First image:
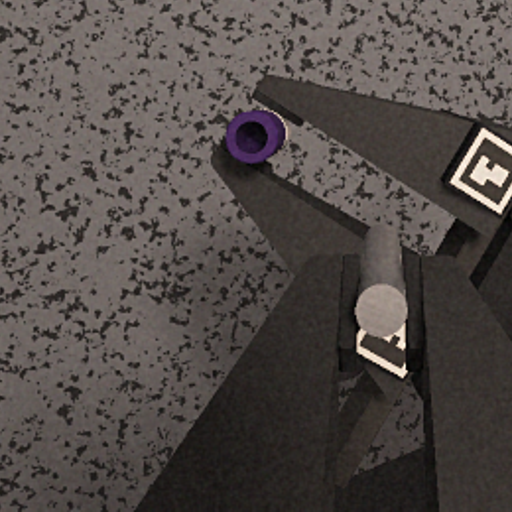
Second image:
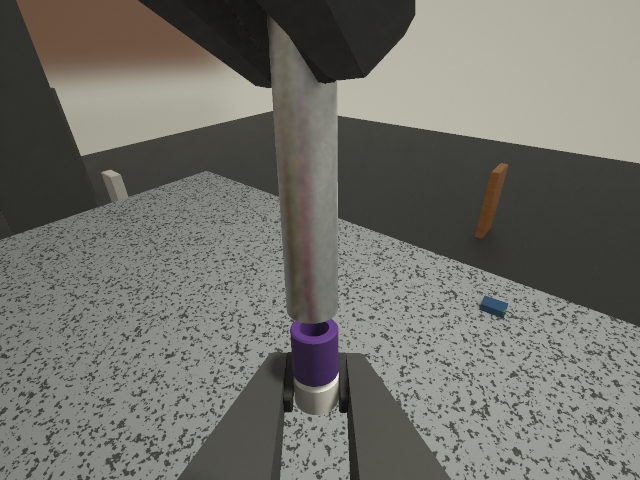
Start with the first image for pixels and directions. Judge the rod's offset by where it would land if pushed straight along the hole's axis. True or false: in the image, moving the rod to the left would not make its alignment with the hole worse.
True
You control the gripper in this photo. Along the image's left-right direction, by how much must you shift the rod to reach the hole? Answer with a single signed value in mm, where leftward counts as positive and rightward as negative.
+29.2 mm
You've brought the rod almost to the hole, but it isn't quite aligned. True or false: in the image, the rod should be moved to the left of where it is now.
True
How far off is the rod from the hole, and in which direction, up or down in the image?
17.1 mm down
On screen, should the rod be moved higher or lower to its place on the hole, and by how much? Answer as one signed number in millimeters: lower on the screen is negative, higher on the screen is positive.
+17.1 mm
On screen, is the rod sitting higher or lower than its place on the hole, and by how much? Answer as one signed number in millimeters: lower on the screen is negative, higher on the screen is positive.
-17.1 mm
